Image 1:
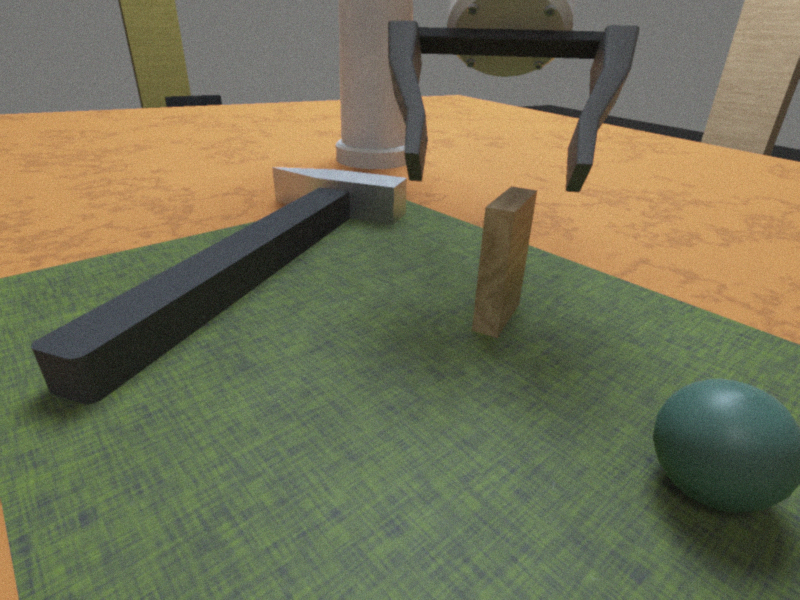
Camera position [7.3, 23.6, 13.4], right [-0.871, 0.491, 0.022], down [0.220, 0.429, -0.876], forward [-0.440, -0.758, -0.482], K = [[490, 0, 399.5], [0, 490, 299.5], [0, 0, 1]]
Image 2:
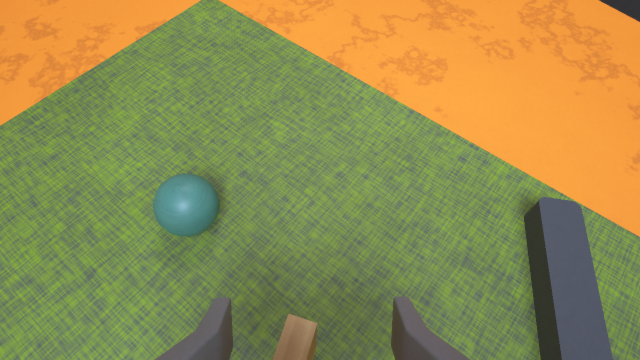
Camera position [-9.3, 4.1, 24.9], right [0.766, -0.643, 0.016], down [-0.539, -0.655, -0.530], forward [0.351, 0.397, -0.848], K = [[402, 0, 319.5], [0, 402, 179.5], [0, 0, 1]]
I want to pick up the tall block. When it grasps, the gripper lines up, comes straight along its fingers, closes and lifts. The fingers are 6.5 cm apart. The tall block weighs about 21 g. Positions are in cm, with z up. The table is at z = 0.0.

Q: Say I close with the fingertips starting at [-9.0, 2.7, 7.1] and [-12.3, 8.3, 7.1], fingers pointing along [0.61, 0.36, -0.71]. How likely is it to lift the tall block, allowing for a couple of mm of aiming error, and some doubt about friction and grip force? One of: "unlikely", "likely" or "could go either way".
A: unlikely
